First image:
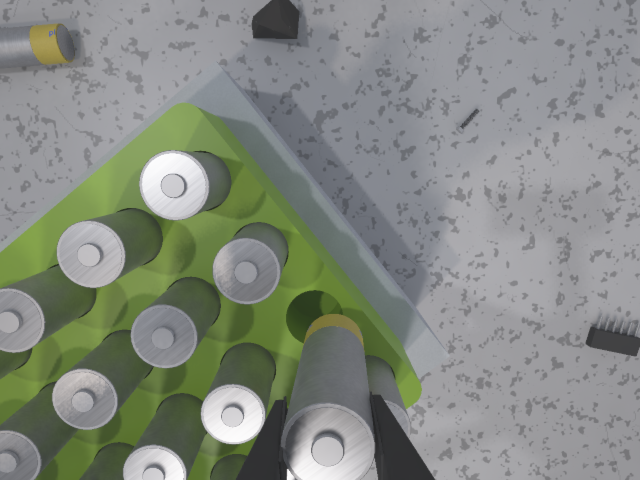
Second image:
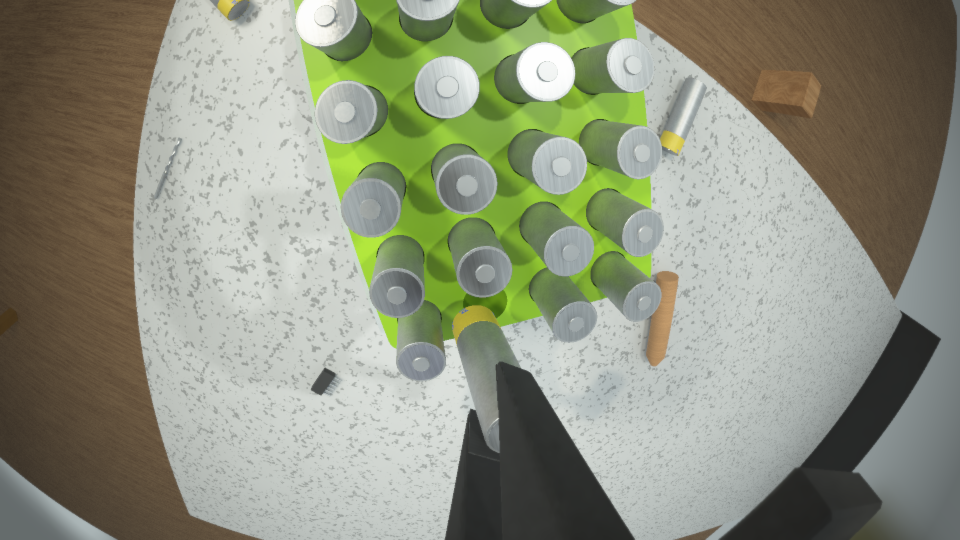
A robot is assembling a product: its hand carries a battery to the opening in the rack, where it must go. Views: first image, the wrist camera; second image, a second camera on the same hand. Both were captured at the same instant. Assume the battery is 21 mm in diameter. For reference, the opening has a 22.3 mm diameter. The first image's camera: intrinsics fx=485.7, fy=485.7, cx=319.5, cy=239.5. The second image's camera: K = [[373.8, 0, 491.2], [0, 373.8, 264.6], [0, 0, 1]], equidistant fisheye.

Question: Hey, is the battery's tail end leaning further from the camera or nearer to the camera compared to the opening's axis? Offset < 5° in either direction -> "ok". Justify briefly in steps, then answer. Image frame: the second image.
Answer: Tip at (474, 324)
30 mm back along its center line: (488, 362)
If it were straight, that would be at (485, 364)
The difference has a component of 1.4 px nearer to the camera
At about 1.9 px/mm, that's 1.4 / 1.9 = 0.7 mm
Its tail end leans asin(0.7 / 30) = 1° that way, so its tip points further from the camera
Answer: ok
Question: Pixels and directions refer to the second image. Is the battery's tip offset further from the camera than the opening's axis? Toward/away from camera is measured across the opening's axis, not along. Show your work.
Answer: The second image: tip at (474, 324), opening at (485, 303)
The first image: tip at (333, 341), opening at (314, 318)
Let g be the gap along the axis, d the offset away from the second image's camera, and s the offset to the right in the second image
s ≈ -8.2 mm
In the second image it looks 7.9 mm out along the axis: 0.52 g + 0.86 d + 0.04 s = 7.9
In the first image it looks 8.4 mm out along the axis: 0.31 g - 0.64 d - 0.7 s = 8.4
Solving: g = 12.6 mm, d = 1.9 mm
Answer: Yes
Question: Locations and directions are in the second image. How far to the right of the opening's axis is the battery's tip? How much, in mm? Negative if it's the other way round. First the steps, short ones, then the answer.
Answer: Tip at (474, 324), opening at (485, 303)
Gap along the axis ≈ 12.6 mm
Pushed straight in, it lands at (470, 311)
Its miss has a component of 16.6 px to the left
Scale that way ≈ 2.02 px/mm
Offset = 16.6 / 2.02 = 8.2 mm
Answer: -8.2
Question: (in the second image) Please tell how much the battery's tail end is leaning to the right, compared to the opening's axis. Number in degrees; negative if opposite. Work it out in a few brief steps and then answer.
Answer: Tip at (474, 324)
30 mm back along its center line: (488, 362)
If it were straight, that would be at (485, 364)
The difference has a component of 4.4 px to the right
At about 2.5 px/mm, that's 4.4 / 2.5 = 1.8 mm
Its tail end leans asin(1.8 / 30) = 3° that way, so its tip points to the left
Answer: +3
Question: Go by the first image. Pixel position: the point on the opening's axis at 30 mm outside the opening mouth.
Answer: (314, 347)
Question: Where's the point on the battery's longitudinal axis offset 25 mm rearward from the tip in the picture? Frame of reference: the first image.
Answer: (332, 368)
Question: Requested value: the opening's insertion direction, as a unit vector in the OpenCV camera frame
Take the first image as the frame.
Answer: [-0.01, -0.16, 0.99]
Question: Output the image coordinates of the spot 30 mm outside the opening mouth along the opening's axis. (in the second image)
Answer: (497, 337)
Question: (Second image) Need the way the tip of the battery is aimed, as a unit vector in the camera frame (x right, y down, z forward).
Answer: [-0.23, -0.36, 0.90]
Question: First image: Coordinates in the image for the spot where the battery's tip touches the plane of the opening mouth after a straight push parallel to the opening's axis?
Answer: (332, 329)
